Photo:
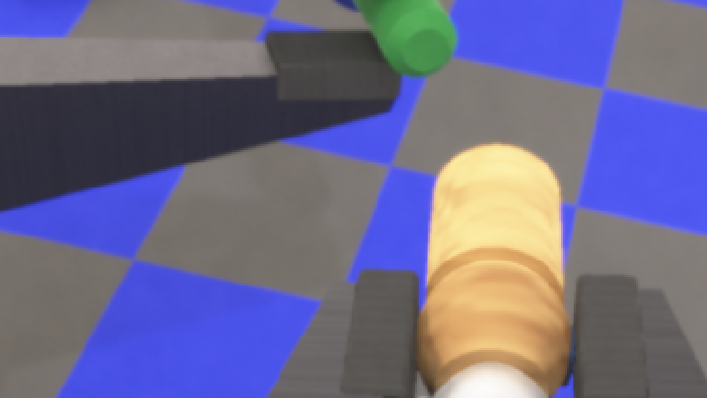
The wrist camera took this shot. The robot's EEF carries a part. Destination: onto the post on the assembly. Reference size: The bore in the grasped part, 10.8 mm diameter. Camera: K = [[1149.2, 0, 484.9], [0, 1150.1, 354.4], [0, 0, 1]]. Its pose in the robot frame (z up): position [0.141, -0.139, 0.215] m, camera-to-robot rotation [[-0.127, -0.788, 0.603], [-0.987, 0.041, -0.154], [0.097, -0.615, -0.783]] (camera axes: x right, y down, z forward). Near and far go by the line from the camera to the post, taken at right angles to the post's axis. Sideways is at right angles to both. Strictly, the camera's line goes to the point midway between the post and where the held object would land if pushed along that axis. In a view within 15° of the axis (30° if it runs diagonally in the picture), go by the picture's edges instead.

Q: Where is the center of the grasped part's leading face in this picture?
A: (496, 196)
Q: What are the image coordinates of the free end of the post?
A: (425, 50)
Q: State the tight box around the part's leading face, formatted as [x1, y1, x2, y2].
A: [434, 144, 559, 245]
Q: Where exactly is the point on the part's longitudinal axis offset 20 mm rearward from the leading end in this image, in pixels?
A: (493, 304)
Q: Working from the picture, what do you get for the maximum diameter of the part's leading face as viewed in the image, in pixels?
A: 125 px
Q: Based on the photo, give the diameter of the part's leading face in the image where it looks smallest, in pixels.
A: 101 px
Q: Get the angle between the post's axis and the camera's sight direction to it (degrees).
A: 32 degrees
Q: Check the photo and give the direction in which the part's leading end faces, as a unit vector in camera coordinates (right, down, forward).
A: [0.02, -0.70, 0.71]
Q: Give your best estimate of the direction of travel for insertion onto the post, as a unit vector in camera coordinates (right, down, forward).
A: [-0.33, -0.65, 0.69]
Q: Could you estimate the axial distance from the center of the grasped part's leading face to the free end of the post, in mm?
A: 30.3 mm
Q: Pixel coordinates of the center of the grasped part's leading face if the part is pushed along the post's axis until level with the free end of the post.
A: (425, 79)
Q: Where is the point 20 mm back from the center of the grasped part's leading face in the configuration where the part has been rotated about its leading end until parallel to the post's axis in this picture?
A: (557, 294)
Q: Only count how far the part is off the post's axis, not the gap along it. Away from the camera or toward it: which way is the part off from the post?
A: away
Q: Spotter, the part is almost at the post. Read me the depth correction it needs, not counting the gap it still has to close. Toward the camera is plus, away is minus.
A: +3.9 mm
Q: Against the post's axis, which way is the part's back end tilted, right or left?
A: left
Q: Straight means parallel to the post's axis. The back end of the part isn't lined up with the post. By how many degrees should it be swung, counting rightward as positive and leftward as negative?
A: +19°
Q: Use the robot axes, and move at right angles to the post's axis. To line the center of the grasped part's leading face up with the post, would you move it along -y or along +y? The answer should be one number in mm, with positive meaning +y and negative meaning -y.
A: +0.1
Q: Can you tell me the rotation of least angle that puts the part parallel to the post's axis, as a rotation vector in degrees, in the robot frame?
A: [3, 3, 20]
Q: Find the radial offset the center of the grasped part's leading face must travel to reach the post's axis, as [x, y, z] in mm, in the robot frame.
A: [0.8, 0.1, 4.4]
